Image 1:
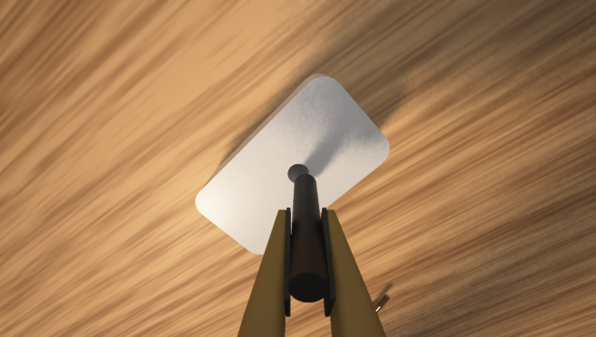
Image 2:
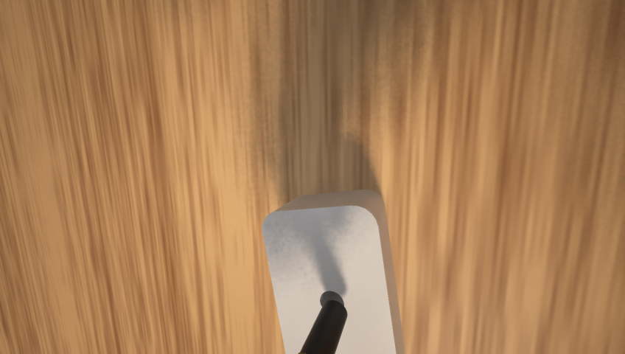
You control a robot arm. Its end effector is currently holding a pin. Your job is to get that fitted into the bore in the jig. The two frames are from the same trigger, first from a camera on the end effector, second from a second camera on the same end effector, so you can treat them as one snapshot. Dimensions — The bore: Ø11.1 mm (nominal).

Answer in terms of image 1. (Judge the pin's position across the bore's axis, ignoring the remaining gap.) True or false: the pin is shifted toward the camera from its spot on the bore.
False
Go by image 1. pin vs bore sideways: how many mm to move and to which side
3.1 mm, left
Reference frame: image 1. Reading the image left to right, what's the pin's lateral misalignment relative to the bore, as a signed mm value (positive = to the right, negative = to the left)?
+3.1 mm
